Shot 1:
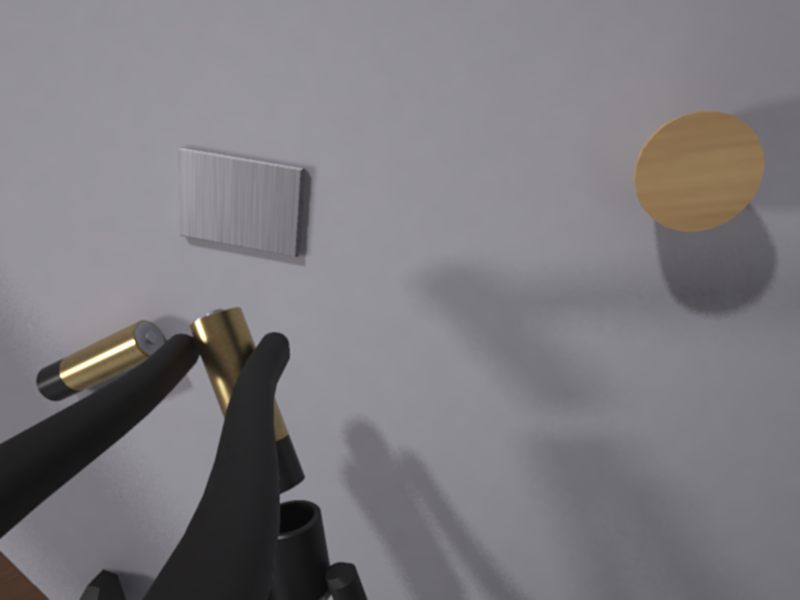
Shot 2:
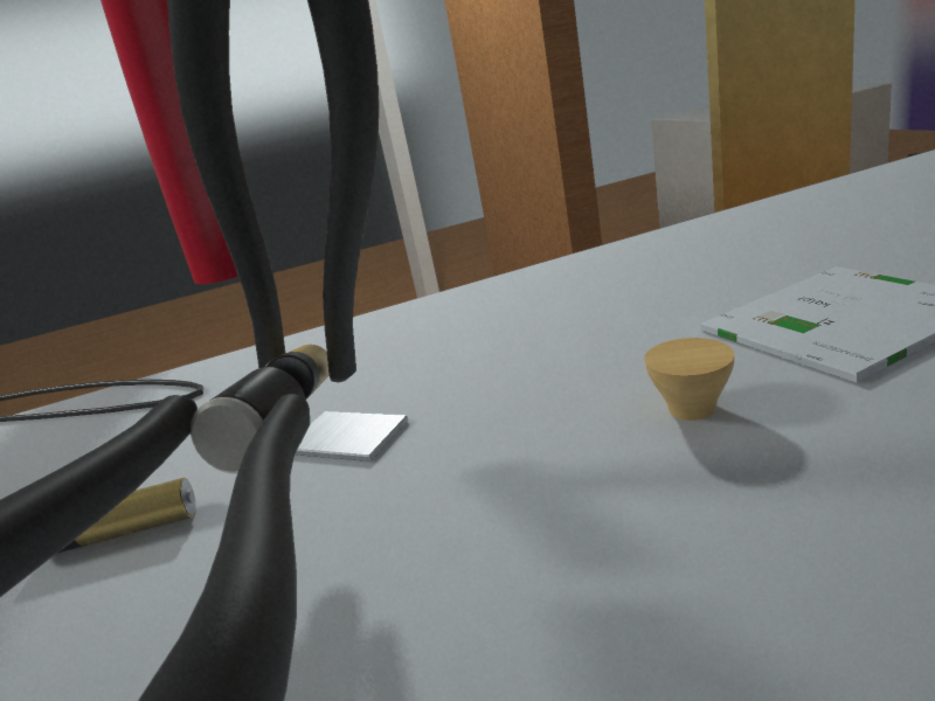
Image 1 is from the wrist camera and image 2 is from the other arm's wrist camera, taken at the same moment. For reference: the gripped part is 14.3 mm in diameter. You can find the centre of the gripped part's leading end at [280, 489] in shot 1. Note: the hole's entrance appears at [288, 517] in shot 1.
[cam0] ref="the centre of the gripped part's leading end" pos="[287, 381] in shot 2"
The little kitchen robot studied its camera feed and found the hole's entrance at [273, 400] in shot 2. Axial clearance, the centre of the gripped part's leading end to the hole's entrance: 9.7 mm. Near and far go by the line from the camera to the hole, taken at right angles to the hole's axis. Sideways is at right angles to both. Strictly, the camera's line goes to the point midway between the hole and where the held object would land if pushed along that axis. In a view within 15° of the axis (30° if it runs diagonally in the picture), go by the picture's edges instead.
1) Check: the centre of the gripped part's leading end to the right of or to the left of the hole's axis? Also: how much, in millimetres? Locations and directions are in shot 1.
0.6 mm left
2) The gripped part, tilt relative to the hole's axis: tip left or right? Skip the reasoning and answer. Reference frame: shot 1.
Right
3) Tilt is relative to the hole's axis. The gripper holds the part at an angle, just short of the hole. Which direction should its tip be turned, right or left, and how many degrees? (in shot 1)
Left, 10 degrees
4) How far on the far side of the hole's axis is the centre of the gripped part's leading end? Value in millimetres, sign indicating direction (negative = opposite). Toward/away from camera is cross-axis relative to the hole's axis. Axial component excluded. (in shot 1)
-1.8
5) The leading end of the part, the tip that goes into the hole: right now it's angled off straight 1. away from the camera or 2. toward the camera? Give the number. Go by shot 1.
2
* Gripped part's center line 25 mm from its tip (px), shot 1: [247, 401]
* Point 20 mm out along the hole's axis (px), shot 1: [275, 450]
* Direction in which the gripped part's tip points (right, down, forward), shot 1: [0.36, 0.93, -0.03]
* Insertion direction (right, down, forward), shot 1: [0.12, 0.97, 0.20]
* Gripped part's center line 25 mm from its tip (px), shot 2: [300, 372]
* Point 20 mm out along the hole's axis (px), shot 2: [302, 375]
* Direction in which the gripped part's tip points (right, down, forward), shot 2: [0.10, 0.07, -0.99]
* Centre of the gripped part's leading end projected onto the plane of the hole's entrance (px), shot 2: [272, 393]
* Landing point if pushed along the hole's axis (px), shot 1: [286, 521]
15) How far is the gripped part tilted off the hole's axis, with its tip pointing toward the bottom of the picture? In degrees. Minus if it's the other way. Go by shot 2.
-1
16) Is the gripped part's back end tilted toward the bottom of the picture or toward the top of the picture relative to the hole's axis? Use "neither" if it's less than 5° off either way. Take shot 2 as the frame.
neither
